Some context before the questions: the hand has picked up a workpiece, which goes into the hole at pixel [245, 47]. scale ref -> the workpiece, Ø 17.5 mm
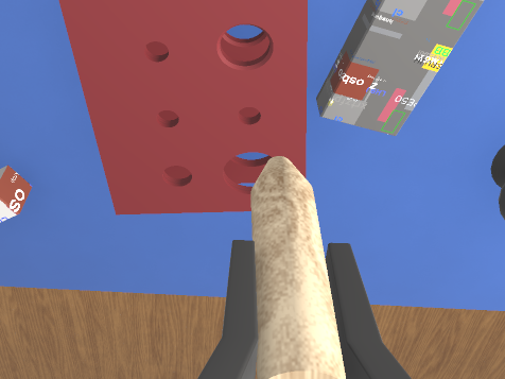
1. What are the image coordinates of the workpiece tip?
(278, 164)

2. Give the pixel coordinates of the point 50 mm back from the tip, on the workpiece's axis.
(299, 358)

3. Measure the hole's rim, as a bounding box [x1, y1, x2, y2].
[219, 26, 270, 67]

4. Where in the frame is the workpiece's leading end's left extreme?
(266, 165)

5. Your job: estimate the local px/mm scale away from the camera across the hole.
2.3

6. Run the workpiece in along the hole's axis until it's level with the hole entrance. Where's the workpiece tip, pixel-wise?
(270, 86)

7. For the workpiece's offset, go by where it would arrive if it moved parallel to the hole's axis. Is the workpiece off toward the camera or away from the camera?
away from the camera

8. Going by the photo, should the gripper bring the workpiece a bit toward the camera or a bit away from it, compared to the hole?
A bit toward the camera, 17.8 mm.

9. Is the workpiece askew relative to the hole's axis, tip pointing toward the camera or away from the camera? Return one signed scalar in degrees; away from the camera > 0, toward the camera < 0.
0
